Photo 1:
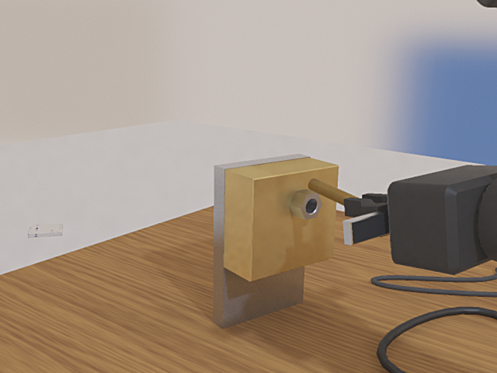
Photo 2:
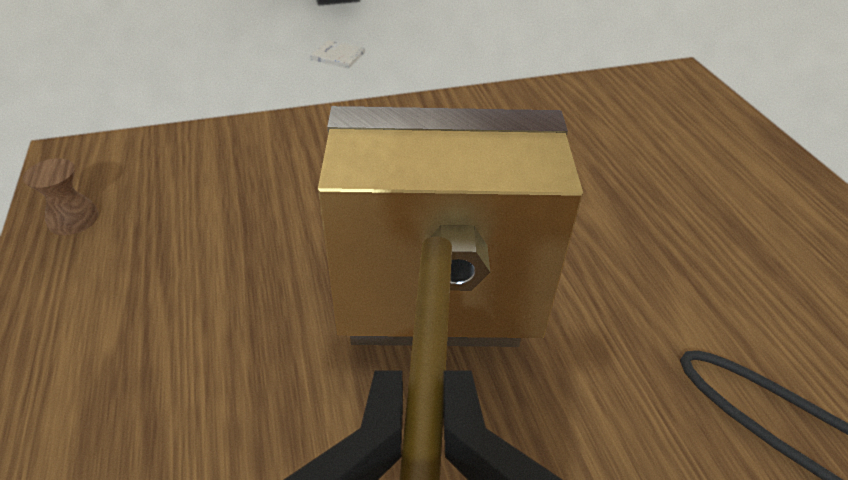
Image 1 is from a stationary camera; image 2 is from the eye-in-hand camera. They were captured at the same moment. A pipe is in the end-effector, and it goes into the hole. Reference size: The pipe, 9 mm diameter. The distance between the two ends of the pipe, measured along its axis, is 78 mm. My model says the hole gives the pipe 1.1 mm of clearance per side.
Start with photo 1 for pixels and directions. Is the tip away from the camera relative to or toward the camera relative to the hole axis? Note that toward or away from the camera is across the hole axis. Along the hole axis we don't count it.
toward
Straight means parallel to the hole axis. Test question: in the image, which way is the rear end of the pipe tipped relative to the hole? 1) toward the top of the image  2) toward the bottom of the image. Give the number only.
2
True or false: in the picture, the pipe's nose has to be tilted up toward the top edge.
False
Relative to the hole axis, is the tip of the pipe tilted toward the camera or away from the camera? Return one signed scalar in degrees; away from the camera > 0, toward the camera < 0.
2
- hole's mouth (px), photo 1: (311, 206)
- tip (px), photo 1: (313, 184)
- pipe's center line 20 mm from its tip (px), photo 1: (331, 192)
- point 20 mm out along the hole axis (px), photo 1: (331, 213)
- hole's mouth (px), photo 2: (457, 271)
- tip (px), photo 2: (436, 246)
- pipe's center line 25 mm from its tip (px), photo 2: (431, 316)
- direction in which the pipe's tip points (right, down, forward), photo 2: [0.07, -0.75, 0.66]
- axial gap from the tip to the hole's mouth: 8.0 mm
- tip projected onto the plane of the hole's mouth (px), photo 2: (436, 228)
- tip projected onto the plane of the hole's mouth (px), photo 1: (305, 181)
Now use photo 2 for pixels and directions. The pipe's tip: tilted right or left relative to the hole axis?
right
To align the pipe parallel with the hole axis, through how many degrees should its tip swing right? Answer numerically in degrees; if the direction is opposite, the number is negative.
-4
